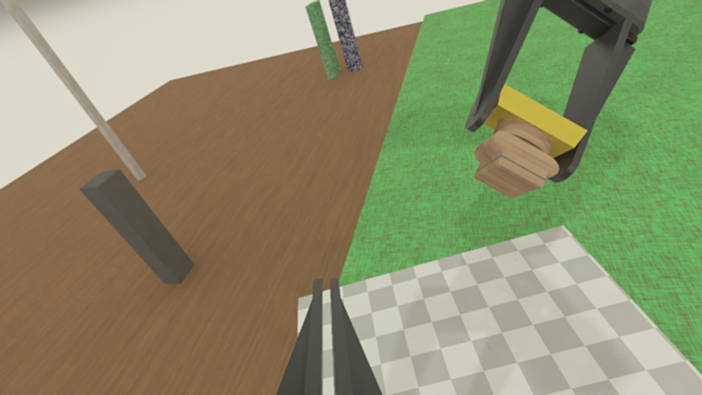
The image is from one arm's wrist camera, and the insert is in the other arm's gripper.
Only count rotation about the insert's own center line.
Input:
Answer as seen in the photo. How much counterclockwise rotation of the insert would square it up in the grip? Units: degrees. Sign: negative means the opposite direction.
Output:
-3
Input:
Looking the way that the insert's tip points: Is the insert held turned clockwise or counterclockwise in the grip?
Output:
clockwise
